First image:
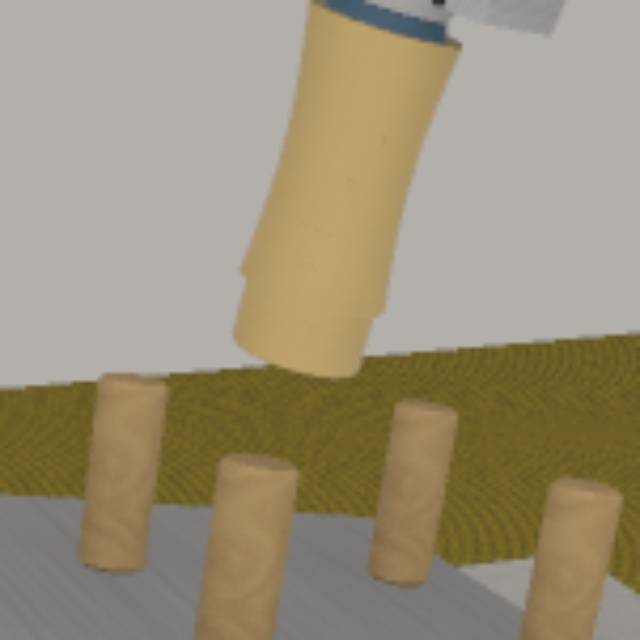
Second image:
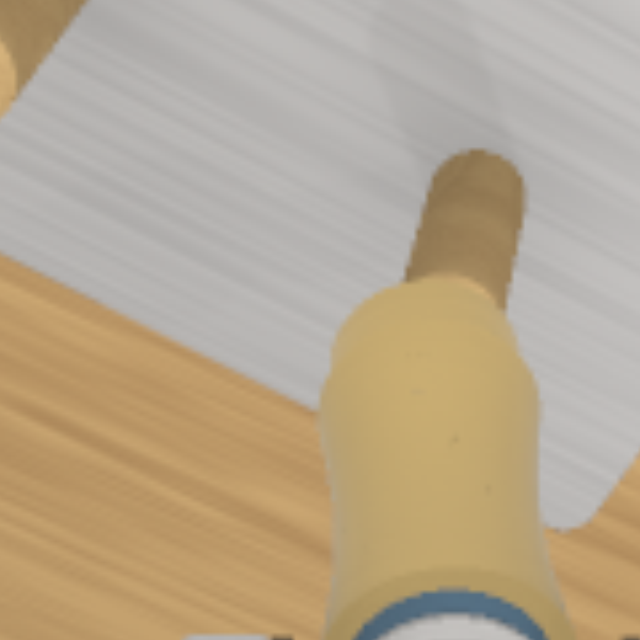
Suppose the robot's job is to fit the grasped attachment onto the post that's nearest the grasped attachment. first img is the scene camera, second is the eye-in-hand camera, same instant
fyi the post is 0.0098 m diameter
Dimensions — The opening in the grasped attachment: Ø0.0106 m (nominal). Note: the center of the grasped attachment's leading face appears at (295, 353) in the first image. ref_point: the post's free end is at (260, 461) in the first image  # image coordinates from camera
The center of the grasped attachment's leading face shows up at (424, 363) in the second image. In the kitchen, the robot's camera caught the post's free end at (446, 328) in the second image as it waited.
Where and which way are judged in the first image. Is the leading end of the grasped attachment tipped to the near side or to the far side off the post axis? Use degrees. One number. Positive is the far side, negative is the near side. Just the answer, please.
7
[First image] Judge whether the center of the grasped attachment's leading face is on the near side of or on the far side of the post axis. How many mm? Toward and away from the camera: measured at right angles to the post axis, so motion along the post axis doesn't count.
Far side, 3 mm
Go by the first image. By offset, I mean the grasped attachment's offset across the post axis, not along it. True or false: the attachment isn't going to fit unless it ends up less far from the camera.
True
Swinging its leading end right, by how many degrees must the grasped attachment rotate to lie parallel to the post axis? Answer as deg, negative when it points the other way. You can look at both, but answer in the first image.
6
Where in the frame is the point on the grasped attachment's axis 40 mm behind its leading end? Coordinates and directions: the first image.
(389, 10)
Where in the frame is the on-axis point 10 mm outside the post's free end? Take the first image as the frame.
(273, 378)
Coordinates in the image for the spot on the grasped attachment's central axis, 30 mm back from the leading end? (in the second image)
(442, 590)
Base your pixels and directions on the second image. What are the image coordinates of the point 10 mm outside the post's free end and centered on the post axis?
(432, 386)
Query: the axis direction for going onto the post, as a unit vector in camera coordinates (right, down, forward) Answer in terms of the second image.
[0.17, -0.66, 0.73]
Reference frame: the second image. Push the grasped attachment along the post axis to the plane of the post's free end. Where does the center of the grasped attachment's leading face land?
(443, 289)
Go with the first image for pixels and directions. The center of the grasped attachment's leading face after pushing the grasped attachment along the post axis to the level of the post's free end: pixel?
(278, 459)
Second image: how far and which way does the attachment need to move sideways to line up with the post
1 mm right
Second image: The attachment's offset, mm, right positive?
-1 mm
